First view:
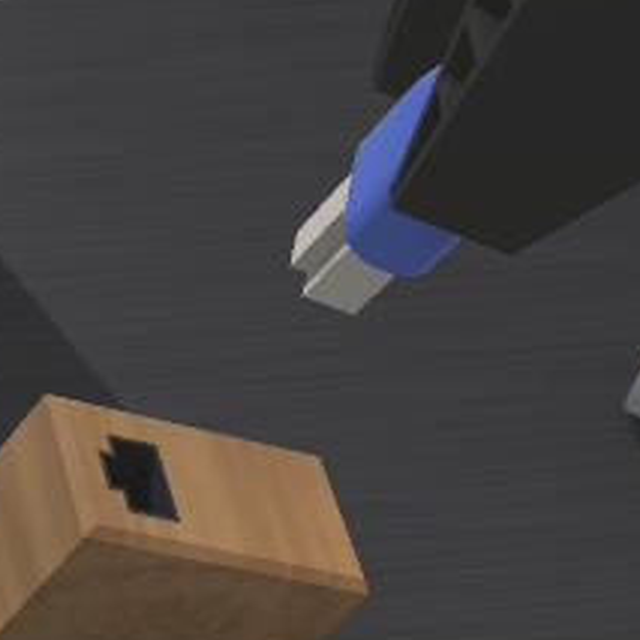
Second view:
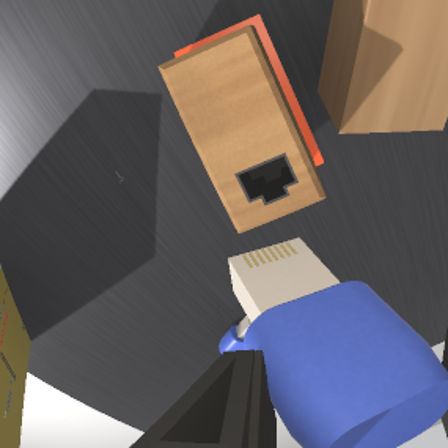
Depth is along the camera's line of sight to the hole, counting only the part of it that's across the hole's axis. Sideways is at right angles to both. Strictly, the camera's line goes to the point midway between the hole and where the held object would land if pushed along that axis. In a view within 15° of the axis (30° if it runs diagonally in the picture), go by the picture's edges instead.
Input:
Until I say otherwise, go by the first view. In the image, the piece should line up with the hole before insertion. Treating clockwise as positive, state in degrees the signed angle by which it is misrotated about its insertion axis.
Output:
+18°

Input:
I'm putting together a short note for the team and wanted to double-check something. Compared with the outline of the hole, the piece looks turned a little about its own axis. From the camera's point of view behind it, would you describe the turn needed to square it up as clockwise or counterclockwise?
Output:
Counterclockwise

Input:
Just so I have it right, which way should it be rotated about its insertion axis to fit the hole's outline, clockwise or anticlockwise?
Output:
Anticlockwise

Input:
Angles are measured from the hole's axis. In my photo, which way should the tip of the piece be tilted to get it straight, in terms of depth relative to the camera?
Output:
Toward the camera

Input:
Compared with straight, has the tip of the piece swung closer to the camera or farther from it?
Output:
farther
